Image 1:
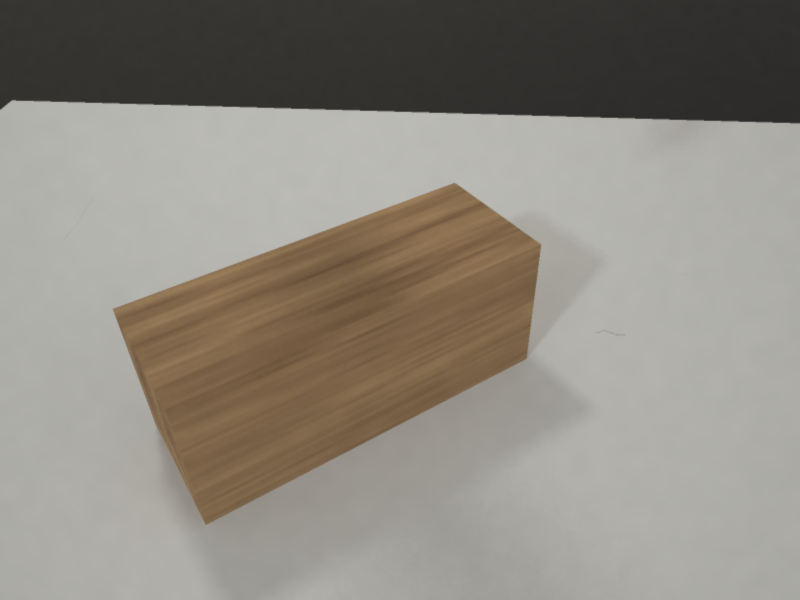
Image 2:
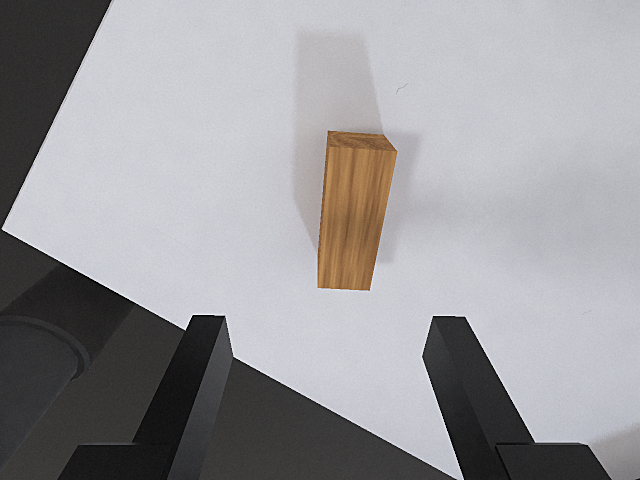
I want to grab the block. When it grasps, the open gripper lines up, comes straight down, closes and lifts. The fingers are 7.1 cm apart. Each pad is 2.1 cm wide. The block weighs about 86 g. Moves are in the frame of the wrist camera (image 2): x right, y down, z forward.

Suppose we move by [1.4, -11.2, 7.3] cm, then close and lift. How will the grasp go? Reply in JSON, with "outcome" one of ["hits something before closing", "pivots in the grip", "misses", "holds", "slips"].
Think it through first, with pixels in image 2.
Open fingertips: [288, 109] and [408, 110]
Their height above the table: 0.9 cm
Way in: clear.
Between the pads: nothing. They close 0.4 cm to the side of it.
Answer: {"outcome": "misses"}

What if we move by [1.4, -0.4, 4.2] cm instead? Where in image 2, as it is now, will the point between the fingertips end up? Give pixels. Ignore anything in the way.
[353, 301]

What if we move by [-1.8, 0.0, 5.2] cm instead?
[290, 305]

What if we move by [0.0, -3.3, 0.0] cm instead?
[328, 245]

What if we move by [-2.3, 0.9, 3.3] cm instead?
[276, 334]
